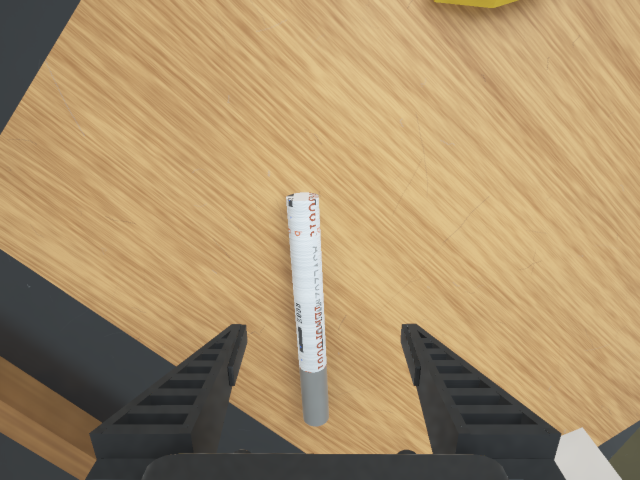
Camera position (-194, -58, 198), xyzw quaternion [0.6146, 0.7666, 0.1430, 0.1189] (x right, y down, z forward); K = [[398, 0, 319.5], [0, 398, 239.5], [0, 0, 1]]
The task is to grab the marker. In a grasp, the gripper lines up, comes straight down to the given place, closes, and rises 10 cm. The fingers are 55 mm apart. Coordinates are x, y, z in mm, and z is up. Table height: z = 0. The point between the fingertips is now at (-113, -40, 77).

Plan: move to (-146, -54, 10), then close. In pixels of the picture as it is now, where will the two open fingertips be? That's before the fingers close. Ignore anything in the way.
(253, 190) and (367, 189)

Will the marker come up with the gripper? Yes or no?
No
